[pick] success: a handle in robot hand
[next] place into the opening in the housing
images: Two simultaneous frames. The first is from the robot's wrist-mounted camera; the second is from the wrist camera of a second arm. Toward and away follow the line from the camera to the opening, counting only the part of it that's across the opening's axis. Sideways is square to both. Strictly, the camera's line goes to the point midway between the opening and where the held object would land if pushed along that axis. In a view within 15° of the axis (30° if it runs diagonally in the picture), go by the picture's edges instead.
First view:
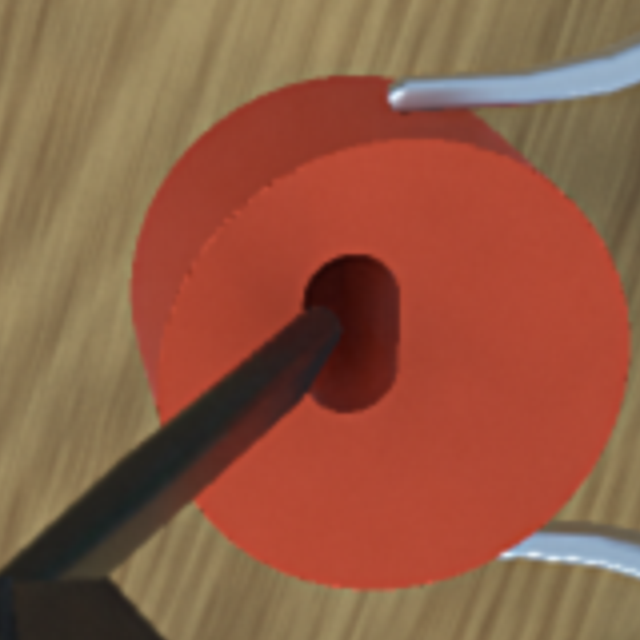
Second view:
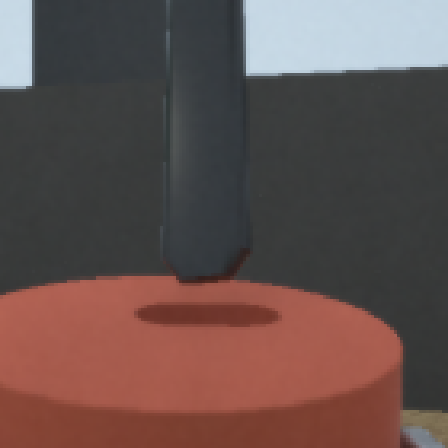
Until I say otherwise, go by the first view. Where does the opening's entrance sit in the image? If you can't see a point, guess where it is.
(351, 334)
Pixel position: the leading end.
(313, 347)
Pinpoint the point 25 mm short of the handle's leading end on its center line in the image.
(237, 412)
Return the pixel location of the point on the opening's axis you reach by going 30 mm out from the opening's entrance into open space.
(404, 427)
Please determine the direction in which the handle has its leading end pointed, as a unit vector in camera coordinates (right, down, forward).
[0.49, -0.28, 0.83]
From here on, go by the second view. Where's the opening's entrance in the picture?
(207, 314)
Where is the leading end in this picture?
(205, 279)
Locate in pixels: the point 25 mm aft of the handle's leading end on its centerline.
(205, 137)
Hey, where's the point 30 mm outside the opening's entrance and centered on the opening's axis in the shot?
(208, 115)
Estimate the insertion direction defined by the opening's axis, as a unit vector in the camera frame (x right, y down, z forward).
[0.00, 1.00, 0.08]
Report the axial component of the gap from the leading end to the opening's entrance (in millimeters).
4
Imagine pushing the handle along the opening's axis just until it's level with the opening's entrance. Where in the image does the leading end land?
(205, 304)
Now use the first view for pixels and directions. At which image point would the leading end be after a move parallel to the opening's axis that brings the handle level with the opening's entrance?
(307, 336)
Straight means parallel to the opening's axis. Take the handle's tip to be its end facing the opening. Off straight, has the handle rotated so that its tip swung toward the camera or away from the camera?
Away from the camera
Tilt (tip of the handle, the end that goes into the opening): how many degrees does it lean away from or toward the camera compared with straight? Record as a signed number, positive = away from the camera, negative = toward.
17°
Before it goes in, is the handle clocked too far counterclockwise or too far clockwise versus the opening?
clockwise
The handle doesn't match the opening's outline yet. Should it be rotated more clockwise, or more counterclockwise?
It should be rotated more counterclockwise.
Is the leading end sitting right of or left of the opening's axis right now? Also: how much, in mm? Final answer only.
5 mm left
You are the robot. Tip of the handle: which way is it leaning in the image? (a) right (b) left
a
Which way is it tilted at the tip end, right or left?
right
